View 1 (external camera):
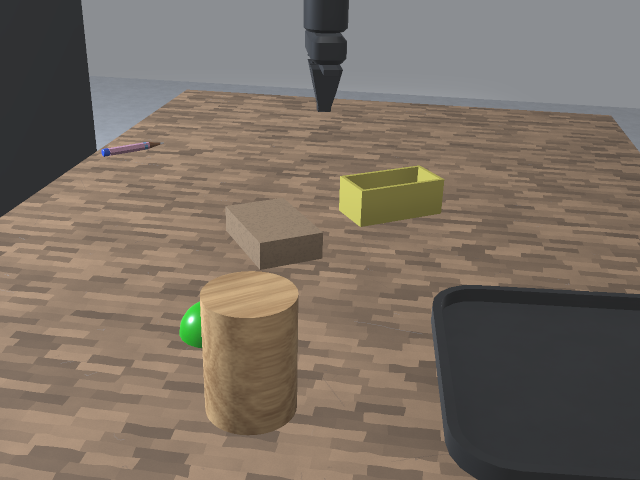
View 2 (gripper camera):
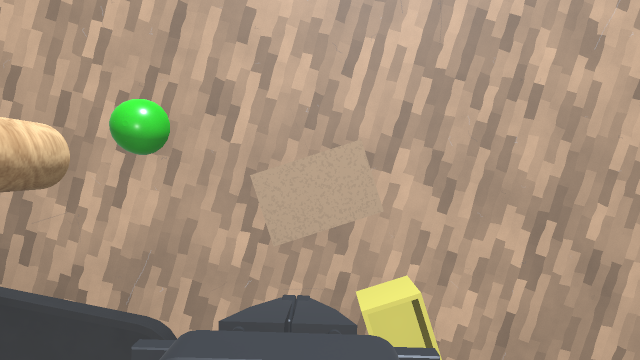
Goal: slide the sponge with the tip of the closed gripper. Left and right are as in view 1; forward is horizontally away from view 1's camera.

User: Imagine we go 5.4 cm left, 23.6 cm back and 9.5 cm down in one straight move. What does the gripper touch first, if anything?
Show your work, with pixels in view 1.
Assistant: Path of the gripper's tip: (323, 110) to (246, 319)
Height above the table: 14.4 cm to 4.9 cm
After 23.9 cm, a finger hits the cylinder at (245, 271).
Answer: The cylinder
